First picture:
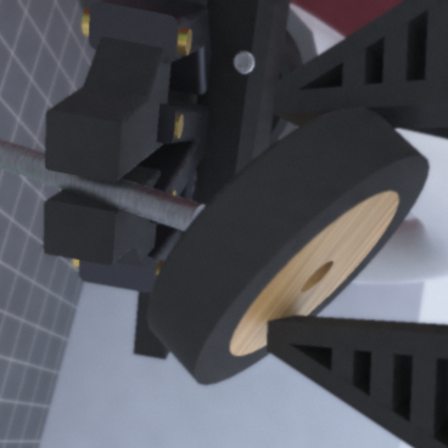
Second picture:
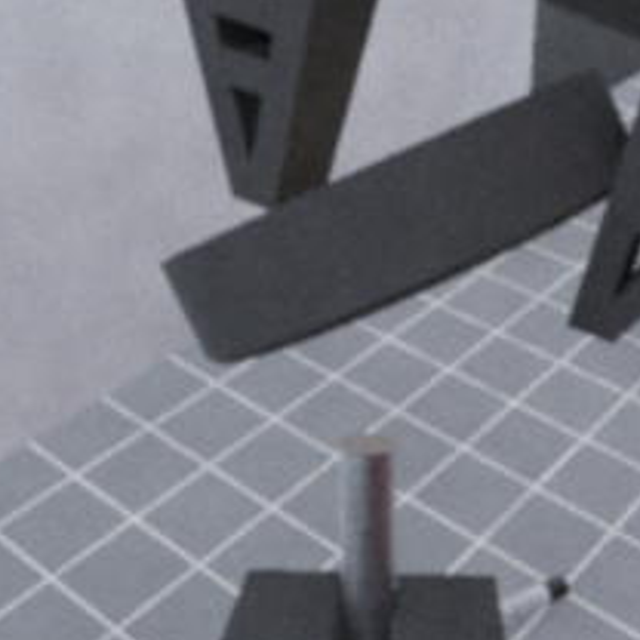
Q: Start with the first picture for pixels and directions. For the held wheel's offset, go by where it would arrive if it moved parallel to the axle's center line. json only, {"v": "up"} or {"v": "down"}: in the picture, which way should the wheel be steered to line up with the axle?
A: {"v": "down"}

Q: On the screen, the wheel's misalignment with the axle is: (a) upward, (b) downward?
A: (a) upward

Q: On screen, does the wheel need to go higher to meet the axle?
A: No

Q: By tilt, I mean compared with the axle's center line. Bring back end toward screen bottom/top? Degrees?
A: Toward screen top, 26°

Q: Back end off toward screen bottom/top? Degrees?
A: Toward screen bottom, 26°

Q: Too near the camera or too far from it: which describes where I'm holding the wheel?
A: Too near the camera.

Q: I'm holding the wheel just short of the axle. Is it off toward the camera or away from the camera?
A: It's off toward the camera.

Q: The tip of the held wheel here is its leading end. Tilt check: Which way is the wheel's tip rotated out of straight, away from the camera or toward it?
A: The tip is rotated 3° toward the camera.

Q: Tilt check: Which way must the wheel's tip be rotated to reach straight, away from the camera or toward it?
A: The tip must be rotated 3° away from the camera.

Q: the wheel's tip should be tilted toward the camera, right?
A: no
